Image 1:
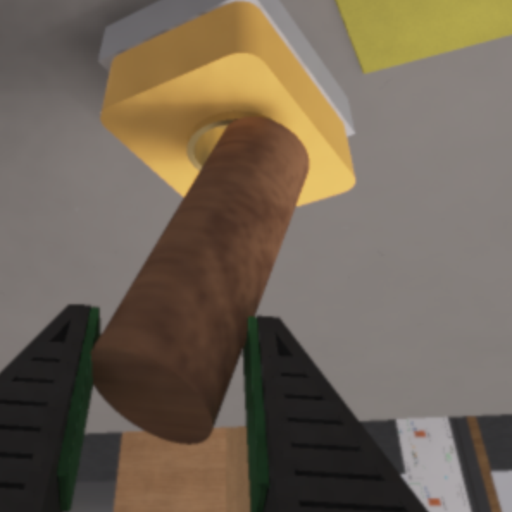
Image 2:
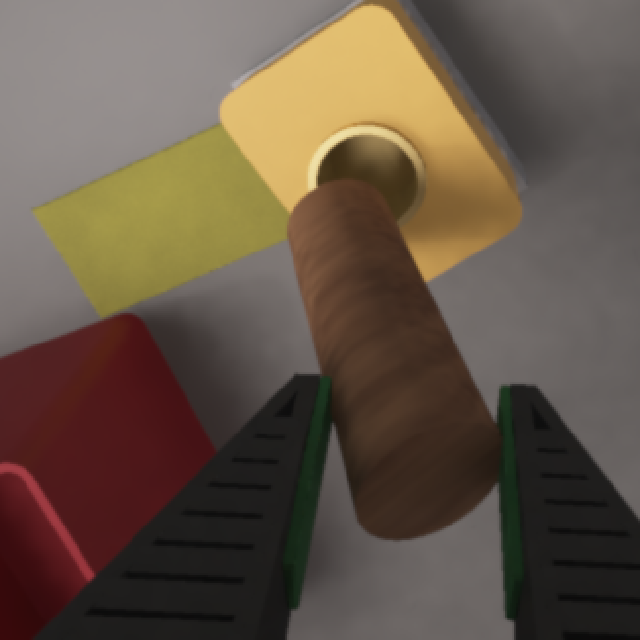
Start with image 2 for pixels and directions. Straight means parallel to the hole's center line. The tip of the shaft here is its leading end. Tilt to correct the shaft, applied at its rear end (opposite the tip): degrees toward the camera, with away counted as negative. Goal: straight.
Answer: 4°
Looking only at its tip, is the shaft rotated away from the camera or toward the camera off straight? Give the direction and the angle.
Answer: Toward the camera, 4°
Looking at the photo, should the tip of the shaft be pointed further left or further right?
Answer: It should be pointed further right.
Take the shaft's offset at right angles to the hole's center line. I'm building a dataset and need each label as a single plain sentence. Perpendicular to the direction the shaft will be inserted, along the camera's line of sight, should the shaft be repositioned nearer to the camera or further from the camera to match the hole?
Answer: It should be repositioned nearer to the camera.
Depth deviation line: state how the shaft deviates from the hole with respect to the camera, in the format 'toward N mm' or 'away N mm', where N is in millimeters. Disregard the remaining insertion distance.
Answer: away 10 mm
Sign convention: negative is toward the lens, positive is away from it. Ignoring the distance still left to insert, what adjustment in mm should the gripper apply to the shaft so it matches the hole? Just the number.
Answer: -10
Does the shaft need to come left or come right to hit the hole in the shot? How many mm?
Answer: Right, 4 mm
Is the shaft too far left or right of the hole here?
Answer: left
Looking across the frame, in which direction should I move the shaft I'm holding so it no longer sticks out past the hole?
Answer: To the right.
